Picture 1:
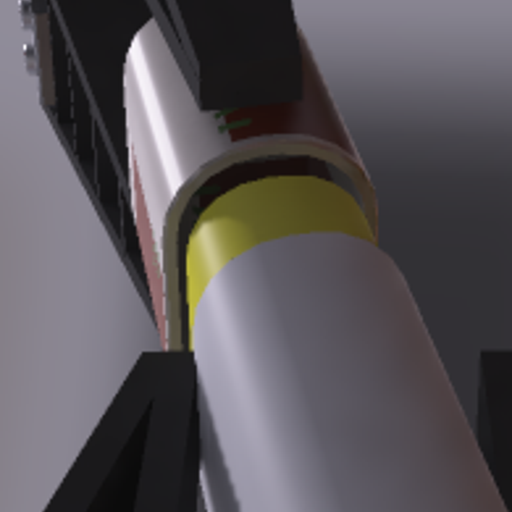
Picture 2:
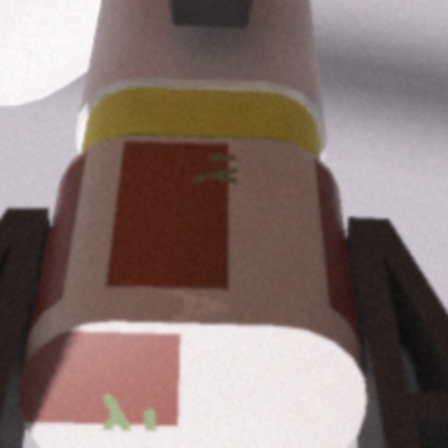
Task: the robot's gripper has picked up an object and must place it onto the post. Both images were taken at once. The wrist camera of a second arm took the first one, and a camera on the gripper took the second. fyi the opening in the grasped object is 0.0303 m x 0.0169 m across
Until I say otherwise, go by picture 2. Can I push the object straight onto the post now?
Yes. It's lined up and straight, so guide it straight on.
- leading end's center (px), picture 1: (273, 299)
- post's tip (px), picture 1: (279, 317)
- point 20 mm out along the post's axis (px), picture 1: (241, 197)
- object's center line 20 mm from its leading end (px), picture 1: (236, 182)
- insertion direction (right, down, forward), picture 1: [0.22, 0.44, -0.87]
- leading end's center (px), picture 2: (199, 206)
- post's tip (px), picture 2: (199, 191)
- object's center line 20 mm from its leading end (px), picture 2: (195, 328)
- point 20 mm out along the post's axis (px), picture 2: (195, 309)
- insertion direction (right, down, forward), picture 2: [-0.01, -0.46, 0.89]
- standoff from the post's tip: 3 mm
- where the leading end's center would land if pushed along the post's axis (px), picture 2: (199, 191)
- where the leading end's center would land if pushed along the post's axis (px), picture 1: (279, 317)
